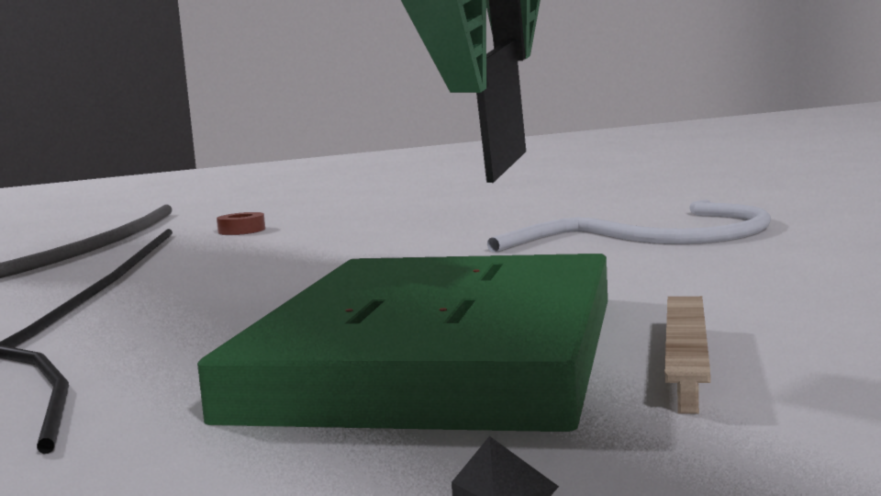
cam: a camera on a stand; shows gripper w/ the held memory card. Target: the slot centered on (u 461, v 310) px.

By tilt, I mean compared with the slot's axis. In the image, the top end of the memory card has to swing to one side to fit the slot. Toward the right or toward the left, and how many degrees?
Toward the right, 3°
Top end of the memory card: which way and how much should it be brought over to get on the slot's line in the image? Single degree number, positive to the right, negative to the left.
3°
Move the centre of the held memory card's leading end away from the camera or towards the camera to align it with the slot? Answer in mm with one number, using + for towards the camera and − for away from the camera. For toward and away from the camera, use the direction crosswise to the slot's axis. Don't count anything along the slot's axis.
14.4
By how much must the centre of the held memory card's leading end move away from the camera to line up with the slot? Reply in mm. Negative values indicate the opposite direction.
-14.4
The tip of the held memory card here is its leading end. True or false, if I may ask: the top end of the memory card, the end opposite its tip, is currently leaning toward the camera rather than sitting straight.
True
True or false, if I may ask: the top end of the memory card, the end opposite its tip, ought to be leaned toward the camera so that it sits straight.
False
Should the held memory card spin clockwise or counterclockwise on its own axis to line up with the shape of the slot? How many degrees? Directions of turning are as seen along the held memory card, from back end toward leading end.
14 degrees counterclockwise
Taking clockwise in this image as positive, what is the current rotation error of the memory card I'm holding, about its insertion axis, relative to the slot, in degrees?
+14°
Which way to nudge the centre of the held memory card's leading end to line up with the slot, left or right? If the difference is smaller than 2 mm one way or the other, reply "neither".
Left
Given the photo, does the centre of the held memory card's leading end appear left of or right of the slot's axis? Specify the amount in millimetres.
14.4 mm right
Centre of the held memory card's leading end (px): [507, 167]
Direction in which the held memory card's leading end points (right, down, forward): [0.12, 0.91, 0.40]
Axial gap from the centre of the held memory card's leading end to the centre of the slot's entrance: 35.3 mm
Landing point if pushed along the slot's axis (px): [513, 294]
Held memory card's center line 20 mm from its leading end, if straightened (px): [503, 92]
